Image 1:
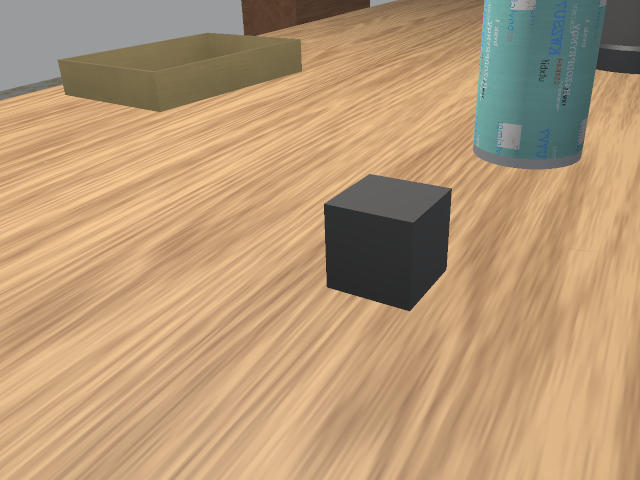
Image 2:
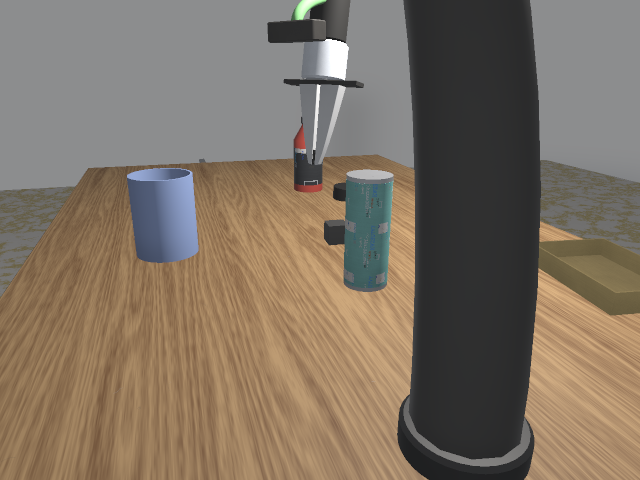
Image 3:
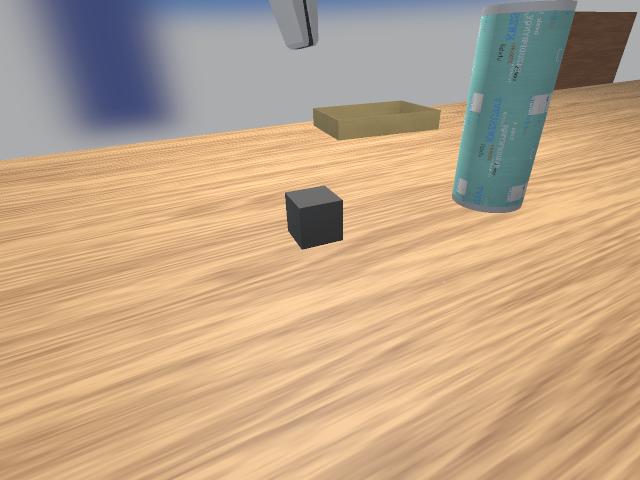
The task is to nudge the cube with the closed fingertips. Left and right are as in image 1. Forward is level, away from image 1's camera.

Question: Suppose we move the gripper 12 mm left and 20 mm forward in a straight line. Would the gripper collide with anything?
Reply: No.
